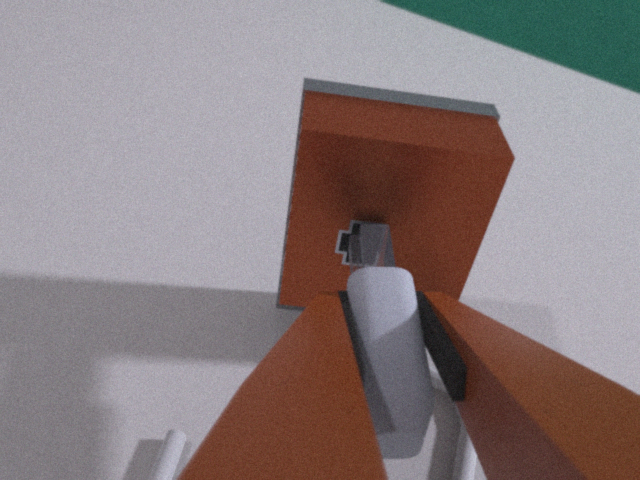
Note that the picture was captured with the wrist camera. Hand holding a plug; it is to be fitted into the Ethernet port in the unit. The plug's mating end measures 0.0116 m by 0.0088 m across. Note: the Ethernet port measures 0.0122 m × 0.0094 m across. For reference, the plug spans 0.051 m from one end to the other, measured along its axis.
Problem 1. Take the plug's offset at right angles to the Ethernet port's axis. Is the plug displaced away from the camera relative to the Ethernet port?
No
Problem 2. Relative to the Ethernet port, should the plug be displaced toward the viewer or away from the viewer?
Away from the viewer
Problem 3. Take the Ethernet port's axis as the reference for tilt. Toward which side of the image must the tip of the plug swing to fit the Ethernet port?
Right
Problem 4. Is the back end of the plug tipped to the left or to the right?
right
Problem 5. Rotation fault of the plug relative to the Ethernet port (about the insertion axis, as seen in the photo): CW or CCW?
CCW
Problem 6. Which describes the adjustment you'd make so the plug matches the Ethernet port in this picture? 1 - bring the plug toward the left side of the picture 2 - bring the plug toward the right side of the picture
1
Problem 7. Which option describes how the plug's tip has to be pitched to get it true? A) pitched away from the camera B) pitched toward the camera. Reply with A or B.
A
